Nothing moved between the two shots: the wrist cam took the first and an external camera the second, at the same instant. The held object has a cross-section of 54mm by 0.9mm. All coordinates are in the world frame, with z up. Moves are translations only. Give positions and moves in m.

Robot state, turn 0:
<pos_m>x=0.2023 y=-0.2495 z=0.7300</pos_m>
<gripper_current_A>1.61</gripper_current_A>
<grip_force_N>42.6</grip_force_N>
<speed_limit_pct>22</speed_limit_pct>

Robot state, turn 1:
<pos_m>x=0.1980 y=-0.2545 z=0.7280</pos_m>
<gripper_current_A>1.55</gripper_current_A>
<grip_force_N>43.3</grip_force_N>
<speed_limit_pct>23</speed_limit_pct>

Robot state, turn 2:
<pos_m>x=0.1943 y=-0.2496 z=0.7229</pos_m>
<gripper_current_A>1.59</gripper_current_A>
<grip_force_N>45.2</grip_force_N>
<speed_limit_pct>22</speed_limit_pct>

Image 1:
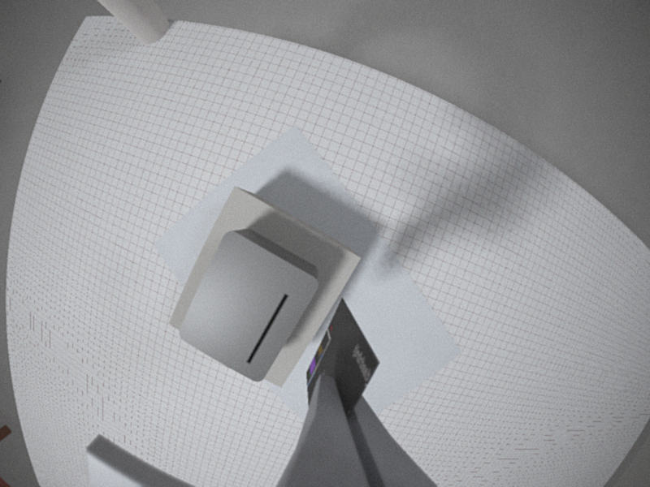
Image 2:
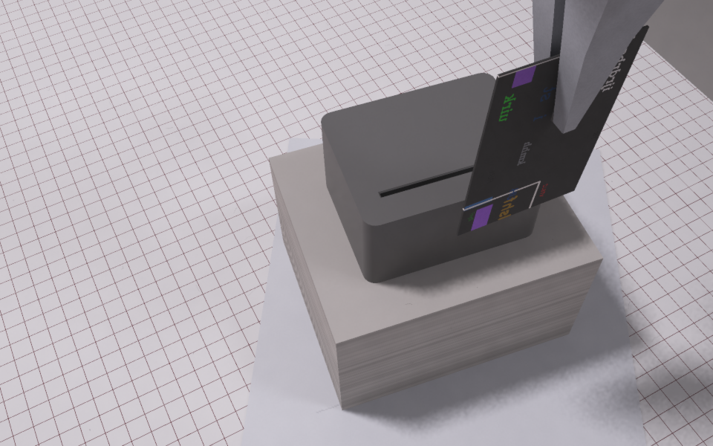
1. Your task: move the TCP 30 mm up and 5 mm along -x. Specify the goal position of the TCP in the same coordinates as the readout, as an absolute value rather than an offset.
x=0.1893 y=-0.2496 z=0.7529
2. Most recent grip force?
45.2 N
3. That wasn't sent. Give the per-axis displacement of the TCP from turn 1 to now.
x=-0.0037 y=0.0049 z=-0.0051
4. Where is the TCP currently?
x=0.1943 y=-0.2496 z=0.7229
